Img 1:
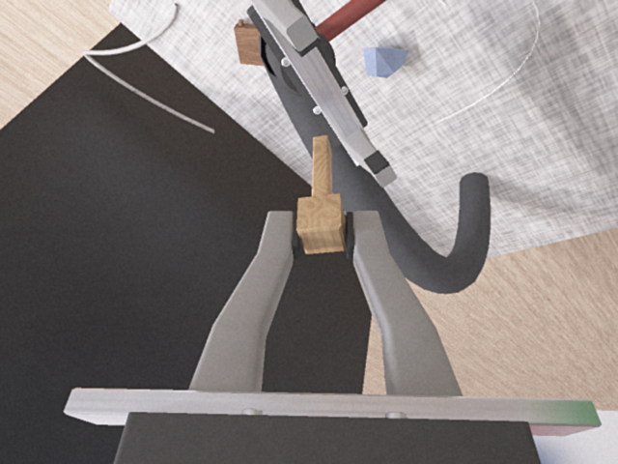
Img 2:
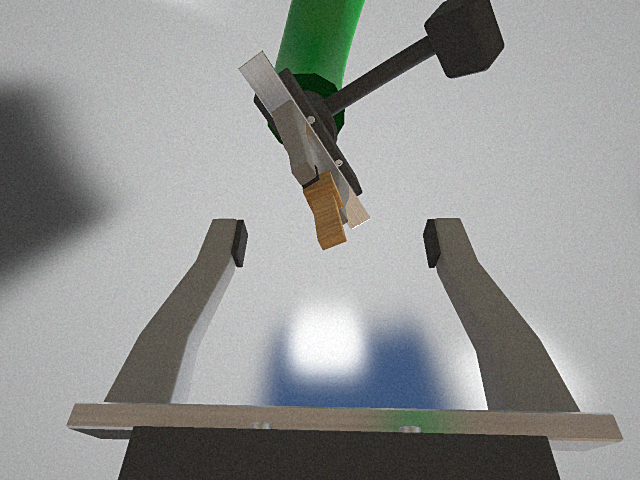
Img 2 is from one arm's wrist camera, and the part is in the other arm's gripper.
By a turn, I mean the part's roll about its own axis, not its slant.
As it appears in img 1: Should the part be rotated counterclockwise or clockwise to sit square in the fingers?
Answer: Clockwise
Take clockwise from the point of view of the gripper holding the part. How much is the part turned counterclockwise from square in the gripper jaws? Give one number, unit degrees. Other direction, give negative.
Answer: 9.8
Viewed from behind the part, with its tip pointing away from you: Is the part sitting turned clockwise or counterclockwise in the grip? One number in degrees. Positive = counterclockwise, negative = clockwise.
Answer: 9.8
